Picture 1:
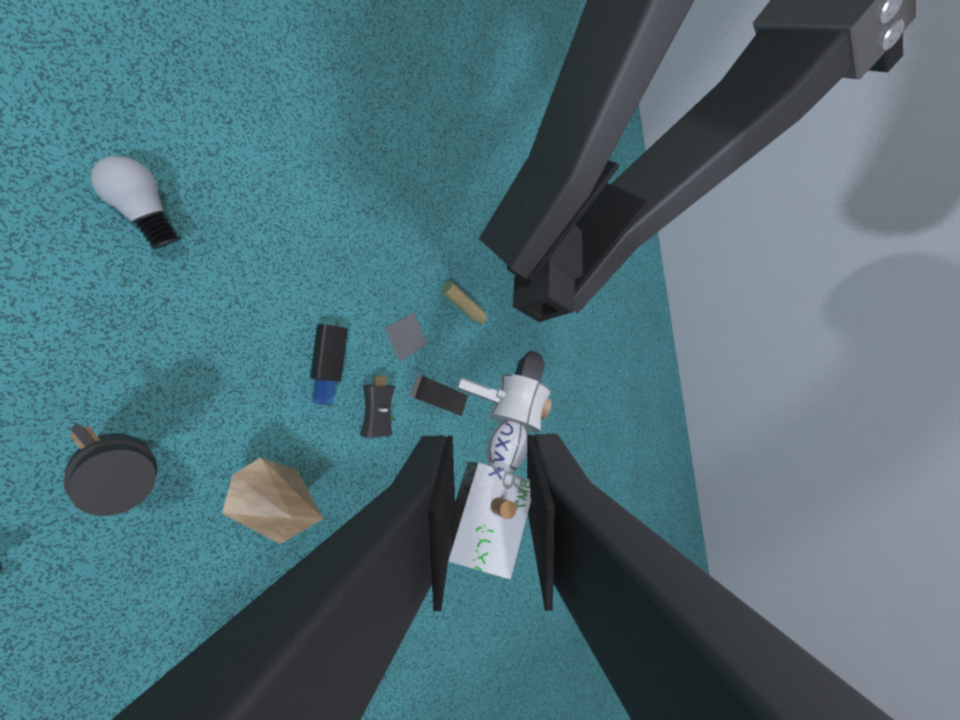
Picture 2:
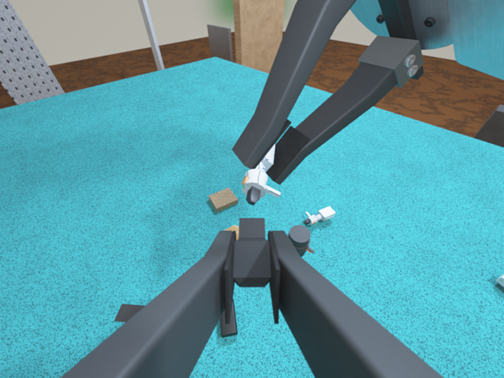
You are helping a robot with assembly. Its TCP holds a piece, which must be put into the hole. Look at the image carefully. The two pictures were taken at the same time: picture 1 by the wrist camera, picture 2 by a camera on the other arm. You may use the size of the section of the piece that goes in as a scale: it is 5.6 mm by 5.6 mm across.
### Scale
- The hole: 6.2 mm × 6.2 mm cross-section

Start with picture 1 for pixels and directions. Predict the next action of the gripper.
Swing the piece's rear end 13 degrees right, pivoting on its tip. Turn it 29 degrees clockwise, as seen from its rear end. Shift the piece 2.0 mm right and 1.5 mm toward the camera. Then push it straight in.
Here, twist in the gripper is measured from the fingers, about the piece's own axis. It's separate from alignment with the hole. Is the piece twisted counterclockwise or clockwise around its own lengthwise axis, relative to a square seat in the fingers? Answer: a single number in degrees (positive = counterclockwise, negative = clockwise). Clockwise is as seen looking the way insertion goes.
-18
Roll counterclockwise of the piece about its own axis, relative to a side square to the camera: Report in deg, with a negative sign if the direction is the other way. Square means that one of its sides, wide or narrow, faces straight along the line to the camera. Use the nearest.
-18
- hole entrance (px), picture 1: (543, 310)
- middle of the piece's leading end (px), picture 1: (534, 353)
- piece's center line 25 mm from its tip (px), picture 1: (507, 447)
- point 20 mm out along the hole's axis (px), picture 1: (541, 383)
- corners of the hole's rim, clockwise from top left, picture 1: (526, 309), (546, 302), (559, 311), (540, 317)
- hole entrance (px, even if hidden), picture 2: (252, 222)
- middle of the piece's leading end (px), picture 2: (252, 203)
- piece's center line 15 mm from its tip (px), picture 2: (255, 182)
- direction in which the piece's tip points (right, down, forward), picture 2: [-0.13, 0.74, -0.67]
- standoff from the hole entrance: 11.7 mm
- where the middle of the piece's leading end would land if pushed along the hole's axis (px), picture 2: (252, 224)
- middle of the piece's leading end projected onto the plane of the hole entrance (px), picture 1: (535, 312)
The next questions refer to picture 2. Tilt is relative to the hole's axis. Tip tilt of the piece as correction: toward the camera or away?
As correction, the tip should be tilted 10° away from the camera.
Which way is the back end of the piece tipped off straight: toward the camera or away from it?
The back end is tipped away from the camera.
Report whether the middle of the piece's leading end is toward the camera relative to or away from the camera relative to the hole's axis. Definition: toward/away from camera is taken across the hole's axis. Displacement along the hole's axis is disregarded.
away
